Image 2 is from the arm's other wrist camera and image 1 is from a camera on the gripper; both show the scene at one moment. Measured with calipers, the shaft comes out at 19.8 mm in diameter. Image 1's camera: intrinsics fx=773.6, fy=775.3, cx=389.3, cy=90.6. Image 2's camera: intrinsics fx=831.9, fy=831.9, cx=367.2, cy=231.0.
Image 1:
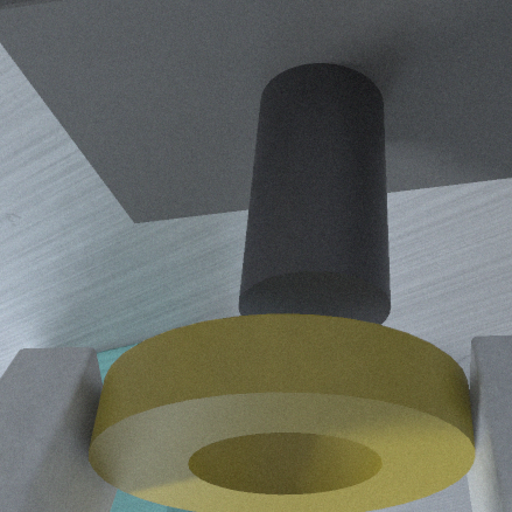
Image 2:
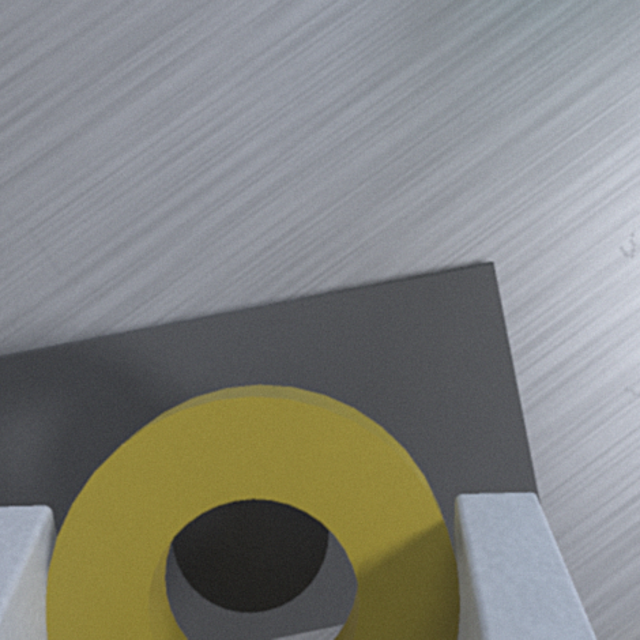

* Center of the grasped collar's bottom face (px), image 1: (290, 395)
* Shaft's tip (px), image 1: (315, 309)
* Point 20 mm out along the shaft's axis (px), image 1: (309, 474)
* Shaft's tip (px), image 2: (250, 533)
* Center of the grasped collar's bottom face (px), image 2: (261, 575)
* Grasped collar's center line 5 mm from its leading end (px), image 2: (257, 593)
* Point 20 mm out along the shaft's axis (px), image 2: (228, 599)
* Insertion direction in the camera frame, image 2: [-0.03, 0.03, 1.00]
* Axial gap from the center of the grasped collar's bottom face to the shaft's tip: 1.1 cm
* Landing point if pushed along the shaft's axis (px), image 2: (271, 539)
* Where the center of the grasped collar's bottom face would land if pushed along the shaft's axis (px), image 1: (295, 306)
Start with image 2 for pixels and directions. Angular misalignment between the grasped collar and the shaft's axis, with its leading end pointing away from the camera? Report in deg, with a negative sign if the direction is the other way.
0
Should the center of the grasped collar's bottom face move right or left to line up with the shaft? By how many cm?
0.3 cm left
